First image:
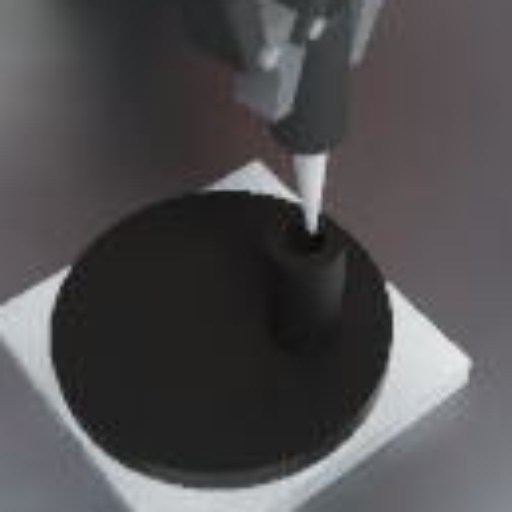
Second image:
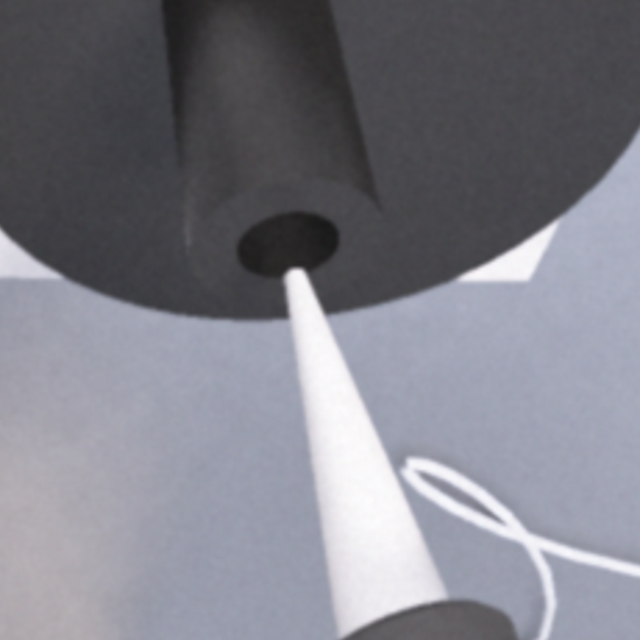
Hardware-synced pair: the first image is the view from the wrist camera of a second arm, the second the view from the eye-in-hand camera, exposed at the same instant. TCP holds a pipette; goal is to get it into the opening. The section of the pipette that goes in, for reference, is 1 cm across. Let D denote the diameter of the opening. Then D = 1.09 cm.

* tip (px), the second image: (294, 276)
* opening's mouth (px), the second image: (288, 245)
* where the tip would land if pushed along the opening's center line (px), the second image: (286, 232)
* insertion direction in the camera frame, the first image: [-0.02, 0.66, 0.75]
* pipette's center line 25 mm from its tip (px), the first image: (310, 168)
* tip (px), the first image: (311, 228)
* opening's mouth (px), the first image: (304, 239)
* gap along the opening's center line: 5.7 mm
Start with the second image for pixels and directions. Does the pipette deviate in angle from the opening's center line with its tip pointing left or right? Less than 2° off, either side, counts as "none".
left
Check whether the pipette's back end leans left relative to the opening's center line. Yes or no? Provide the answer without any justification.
no
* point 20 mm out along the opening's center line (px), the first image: (304, 187)
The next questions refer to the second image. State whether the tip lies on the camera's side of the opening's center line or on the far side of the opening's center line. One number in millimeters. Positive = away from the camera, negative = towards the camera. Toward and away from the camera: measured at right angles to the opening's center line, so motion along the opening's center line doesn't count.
-2.3
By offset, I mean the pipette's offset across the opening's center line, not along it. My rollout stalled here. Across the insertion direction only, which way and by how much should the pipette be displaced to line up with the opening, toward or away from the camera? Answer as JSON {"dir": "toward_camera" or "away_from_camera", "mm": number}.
{"dir": "away_from_camera", "mm": 2.3}
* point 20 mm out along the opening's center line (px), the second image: (317, 411)
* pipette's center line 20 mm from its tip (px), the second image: (343, 444)
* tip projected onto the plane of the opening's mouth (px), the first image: (311, 243)
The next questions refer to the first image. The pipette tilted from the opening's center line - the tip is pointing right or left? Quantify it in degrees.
1° right
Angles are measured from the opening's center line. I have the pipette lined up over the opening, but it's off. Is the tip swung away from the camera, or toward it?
Away from the camera.
